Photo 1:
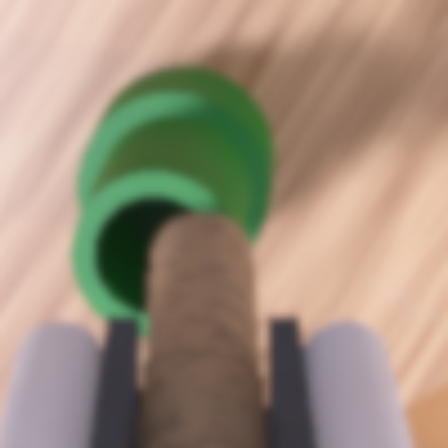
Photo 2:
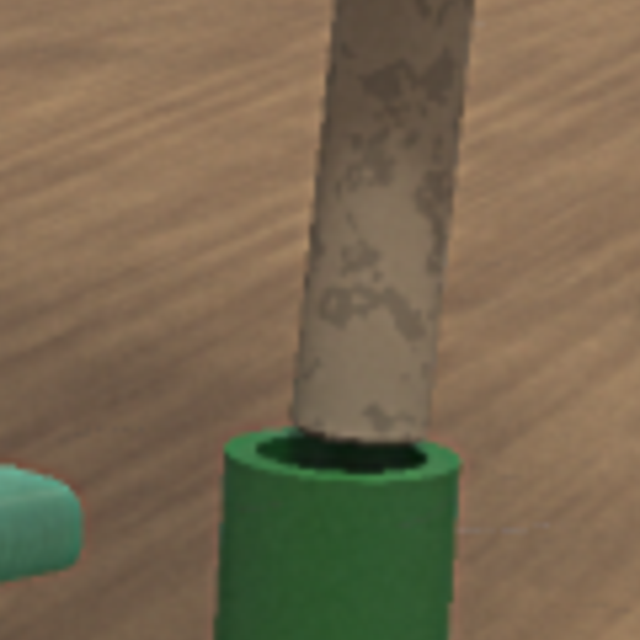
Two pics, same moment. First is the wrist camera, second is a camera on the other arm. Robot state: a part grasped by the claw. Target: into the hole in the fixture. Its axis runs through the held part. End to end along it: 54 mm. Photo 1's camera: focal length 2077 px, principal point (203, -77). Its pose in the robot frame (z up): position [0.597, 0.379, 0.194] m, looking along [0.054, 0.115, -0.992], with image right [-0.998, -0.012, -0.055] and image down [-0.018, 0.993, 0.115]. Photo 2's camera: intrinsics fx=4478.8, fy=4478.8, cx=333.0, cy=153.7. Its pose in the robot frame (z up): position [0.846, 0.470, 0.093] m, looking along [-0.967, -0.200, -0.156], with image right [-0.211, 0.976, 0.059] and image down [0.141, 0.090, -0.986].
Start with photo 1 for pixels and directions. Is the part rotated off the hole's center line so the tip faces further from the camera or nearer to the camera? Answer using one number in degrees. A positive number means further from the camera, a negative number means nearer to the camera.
-1

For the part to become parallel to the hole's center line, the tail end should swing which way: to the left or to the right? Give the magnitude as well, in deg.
4° left

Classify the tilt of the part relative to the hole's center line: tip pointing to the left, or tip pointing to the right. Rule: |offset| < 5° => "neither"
neither

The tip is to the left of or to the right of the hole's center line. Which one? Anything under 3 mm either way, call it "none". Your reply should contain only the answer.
Right

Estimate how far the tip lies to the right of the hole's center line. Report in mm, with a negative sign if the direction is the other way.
3.7
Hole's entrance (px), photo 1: (154, 255)
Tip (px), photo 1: (203, 259)
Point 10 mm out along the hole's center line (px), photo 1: (144, 293)
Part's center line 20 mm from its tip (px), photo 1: (203, 351)
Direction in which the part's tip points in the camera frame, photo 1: [0.00, -0.15, 0.99]
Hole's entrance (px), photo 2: (342, 453)
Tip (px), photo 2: (358, 433)
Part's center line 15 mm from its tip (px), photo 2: (386, 169)
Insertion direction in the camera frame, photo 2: [-0.06, 0.99, 0.16]
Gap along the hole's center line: 0.4 mm
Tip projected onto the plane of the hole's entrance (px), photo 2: (358, 440)
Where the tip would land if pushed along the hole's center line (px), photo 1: (203, 258)
